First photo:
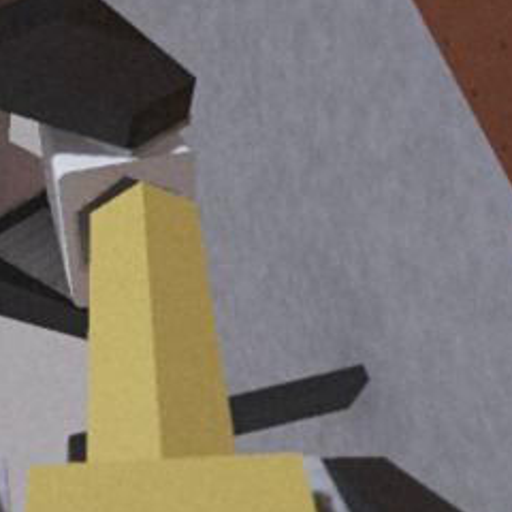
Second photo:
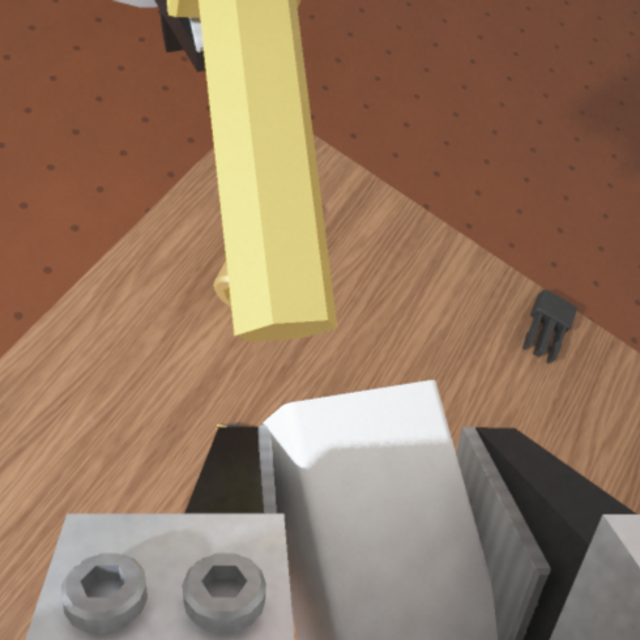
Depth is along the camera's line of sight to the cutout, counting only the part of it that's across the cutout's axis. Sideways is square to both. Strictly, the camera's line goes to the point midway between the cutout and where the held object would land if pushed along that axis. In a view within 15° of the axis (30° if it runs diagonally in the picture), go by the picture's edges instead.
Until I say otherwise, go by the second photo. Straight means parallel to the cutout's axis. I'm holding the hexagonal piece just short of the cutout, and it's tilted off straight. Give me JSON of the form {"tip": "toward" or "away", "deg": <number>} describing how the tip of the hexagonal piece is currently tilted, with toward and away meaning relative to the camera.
{"tip": "away", "deg": 6}

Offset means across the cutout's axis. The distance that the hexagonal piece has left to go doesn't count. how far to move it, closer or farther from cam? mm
farther, 1.5 mm

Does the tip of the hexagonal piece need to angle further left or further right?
Further right

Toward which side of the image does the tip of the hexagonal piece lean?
Left

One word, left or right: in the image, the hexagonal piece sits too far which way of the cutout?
left

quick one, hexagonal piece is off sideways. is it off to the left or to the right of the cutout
to the left

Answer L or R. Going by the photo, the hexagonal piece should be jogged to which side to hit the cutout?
R
